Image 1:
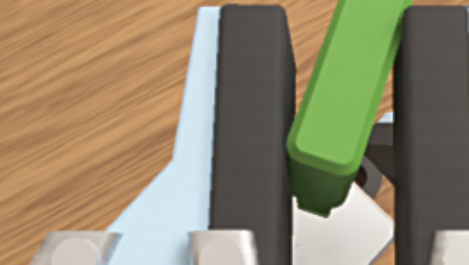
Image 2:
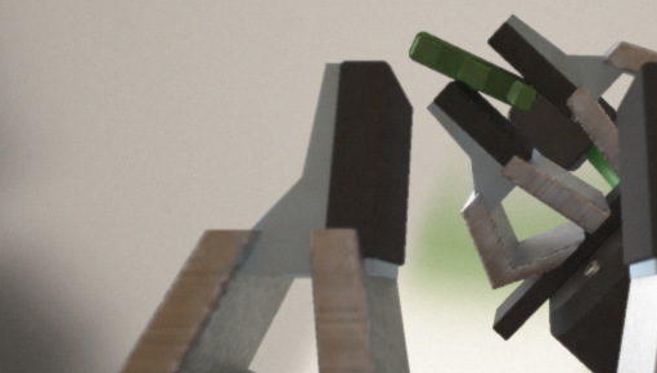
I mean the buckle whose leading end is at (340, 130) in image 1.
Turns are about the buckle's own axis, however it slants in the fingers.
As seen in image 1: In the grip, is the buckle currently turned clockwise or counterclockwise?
Clockwise
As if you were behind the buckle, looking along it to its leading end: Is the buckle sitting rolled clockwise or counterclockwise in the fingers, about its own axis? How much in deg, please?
18° clockwise
